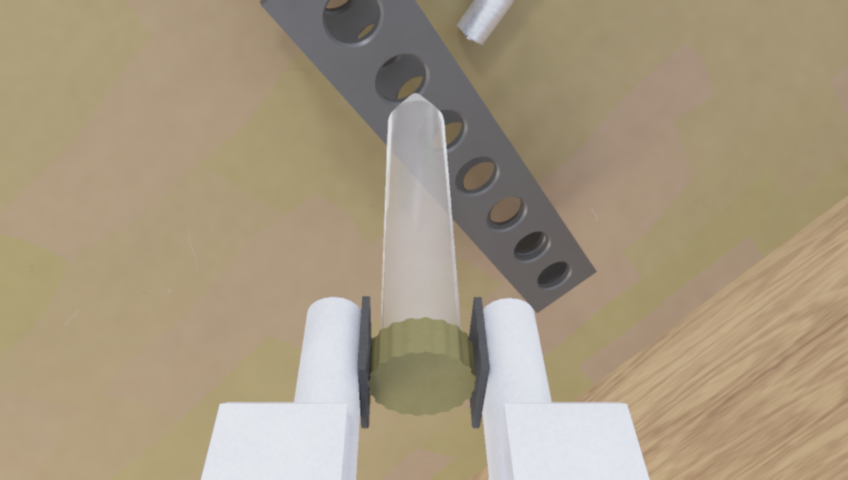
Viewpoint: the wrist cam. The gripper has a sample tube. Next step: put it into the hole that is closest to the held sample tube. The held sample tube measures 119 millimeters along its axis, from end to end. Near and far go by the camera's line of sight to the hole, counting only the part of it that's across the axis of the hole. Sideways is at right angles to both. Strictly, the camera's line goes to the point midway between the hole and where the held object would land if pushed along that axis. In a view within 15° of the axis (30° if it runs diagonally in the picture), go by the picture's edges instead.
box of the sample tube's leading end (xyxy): [409, 93, 422, 105]
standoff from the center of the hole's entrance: 14.6 mm
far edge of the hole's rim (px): (414, 98)
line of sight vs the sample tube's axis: 30°
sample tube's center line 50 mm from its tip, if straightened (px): (470, 180)
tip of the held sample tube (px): (415, 99)

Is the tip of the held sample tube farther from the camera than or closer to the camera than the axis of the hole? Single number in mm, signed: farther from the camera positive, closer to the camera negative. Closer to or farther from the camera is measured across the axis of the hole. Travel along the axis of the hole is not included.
0.0

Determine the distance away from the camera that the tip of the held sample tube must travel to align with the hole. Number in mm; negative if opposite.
0.0

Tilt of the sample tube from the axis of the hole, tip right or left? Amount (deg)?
right, 16°

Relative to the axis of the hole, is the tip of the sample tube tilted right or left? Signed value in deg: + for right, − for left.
16
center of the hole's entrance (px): (402, 80)
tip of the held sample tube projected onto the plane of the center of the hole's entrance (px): (402, 80)
